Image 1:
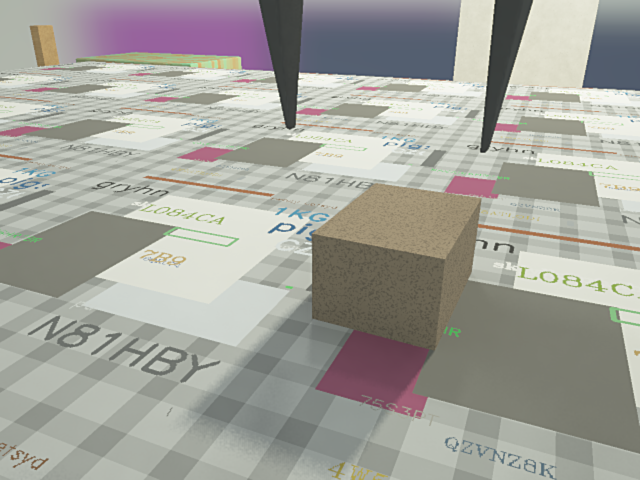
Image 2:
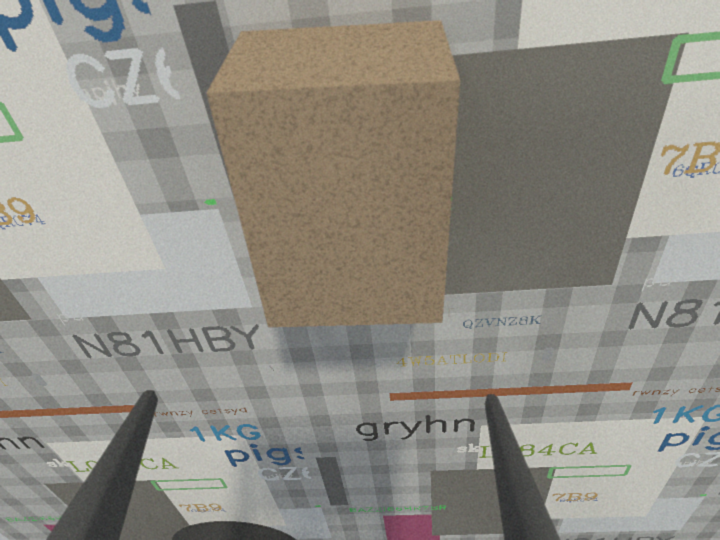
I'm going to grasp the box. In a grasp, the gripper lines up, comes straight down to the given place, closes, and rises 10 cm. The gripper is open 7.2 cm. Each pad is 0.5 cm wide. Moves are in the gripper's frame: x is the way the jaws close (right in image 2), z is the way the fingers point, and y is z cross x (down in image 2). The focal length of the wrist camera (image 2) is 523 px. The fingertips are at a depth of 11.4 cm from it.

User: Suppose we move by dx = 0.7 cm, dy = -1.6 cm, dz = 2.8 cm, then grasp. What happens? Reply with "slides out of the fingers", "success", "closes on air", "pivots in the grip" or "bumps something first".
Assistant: closes on air
